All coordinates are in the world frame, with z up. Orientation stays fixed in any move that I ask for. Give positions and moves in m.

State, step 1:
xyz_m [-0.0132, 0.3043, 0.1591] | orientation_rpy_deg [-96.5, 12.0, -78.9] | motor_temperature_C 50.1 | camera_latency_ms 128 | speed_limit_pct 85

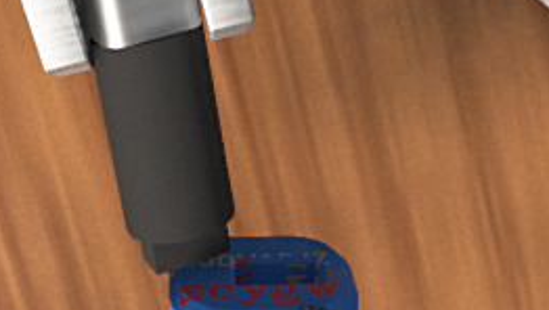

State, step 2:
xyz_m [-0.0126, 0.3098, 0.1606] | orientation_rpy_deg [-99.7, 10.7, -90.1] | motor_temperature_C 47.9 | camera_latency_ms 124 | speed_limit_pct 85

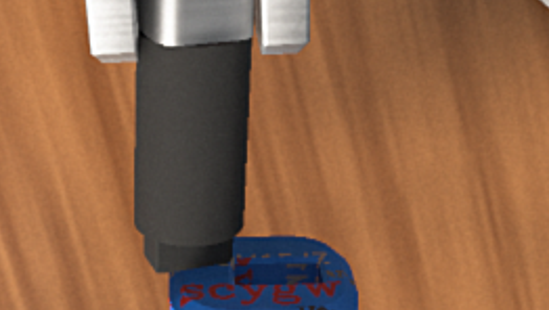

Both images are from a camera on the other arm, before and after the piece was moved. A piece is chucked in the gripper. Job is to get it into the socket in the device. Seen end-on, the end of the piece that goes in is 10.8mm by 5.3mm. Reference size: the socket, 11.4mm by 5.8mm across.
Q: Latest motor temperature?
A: 47.9 C
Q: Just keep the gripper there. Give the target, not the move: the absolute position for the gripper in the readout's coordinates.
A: [-0.0126, 0.3098, 0.1606]
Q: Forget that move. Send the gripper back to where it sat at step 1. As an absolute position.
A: [-0.0132, 0.3043, 0.1591]
